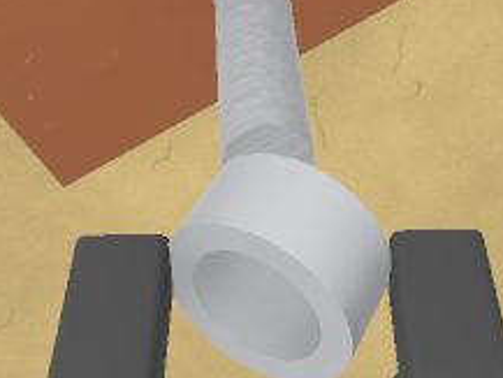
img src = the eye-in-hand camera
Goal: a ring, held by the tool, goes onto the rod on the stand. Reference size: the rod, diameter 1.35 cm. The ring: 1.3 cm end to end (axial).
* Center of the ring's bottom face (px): [300, 230]
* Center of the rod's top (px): [267, 164]
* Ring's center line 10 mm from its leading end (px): [266, 287]
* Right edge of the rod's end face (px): [314, 159]
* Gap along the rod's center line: 10.6 mm
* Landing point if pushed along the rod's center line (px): [294, 179]
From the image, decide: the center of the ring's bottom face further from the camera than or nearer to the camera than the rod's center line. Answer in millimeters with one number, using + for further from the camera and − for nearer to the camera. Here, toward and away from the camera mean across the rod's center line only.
3.1
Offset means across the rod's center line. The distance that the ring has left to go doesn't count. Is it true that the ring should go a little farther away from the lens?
No
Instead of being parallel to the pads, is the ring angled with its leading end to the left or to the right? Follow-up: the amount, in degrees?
27° right
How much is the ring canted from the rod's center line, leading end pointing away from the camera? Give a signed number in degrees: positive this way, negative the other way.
-6
